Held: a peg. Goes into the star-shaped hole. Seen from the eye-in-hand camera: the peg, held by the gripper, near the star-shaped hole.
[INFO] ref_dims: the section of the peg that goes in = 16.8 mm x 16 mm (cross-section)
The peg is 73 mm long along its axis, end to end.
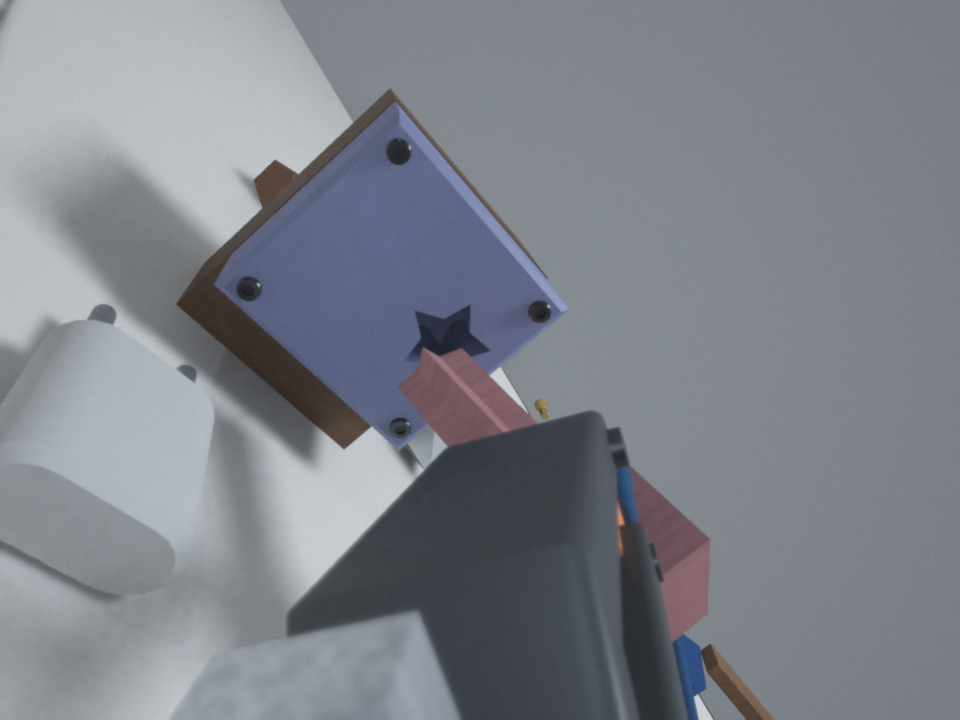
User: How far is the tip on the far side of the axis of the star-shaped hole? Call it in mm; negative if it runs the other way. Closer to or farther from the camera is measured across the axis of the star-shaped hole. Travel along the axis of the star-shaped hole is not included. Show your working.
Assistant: Tip at (431, 373), star-shaped hole at (446, 342)
Gap along the axis ≈ 10.9 mm
Pushed straight in, it lands at (427, 354)
Its miss has a component of 7.0 px away from the camera
Scale that way ≈ 3.89 px/mm
Offset = 7.0 / 3.89 = 1.8 mm
Answer: 1.8
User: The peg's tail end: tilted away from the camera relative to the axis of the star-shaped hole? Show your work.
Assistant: Tip at (431, 373)
20 mm back along its center line: (478, 425)
If it were straight, that would be at (439, 416)
The difference has a component of 23.2 px away from the camera
At about 4.35 px/mm, that's 23.2 / 4.35 = 5.3 mm
Its tail end leans asin(5.3 / 20) = 15° that way, so its tip points towards the camera
Answer: Yes
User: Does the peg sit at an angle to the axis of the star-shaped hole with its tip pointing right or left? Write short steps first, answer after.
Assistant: Tip at (431, 373)
20 mm back along its center line: (478, 425)
If it were straight, that would be at (439, 416)
The difference has a component of 36.5 px right
At about 4.98 px/mm, that's 36.5 / 4.98 = 7.3 mm
Its tail end leans asin(7.3 / 20) = 21° that way, so its tip points left
Answer: Left
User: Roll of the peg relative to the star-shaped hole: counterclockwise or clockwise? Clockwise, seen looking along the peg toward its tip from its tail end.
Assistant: Clockwise
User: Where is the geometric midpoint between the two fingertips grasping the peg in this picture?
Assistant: (599, 566)
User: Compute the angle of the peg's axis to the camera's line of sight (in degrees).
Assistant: 46°
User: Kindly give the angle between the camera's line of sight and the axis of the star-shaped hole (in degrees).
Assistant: 23°
